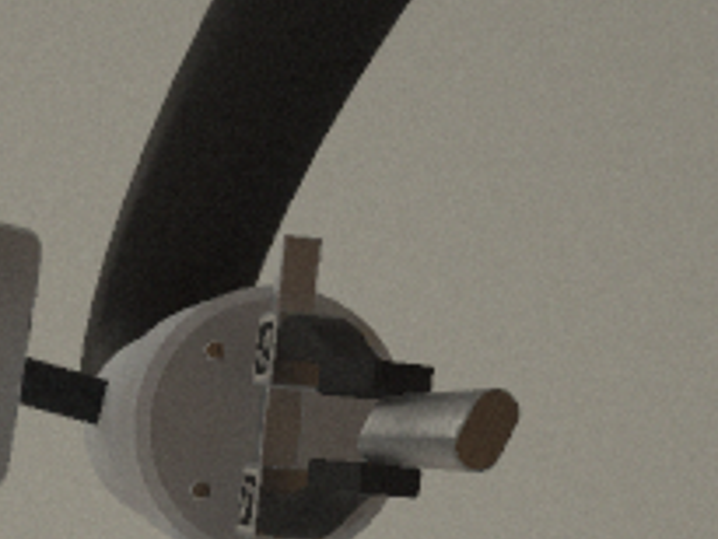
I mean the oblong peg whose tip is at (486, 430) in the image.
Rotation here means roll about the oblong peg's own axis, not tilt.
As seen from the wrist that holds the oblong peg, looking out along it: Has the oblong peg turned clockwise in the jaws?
No
